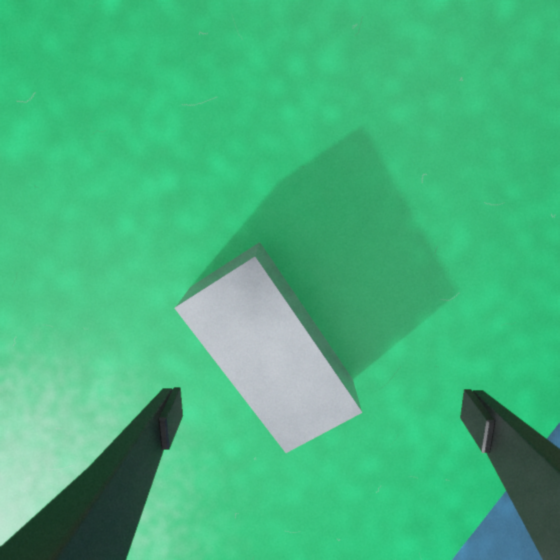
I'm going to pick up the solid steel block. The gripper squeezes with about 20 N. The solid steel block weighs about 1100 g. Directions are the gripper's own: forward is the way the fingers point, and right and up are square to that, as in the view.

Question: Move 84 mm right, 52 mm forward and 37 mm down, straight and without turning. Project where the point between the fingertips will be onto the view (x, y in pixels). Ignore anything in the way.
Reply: (491, 409)

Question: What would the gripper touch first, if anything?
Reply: Nothing

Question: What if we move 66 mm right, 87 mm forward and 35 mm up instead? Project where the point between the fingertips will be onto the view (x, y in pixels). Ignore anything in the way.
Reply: (443, 242)

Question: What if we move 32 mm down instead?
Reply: (318, 481)

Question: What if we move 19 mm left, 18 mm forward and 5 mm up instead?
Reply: (266, 363)

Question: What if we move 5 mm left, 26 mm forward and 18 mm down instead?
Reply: (301, 403)

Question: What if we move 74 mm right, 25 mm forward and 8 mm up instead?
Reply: (514, 347)

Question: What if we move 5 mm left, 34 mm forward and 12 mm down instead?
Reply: (303, 380)
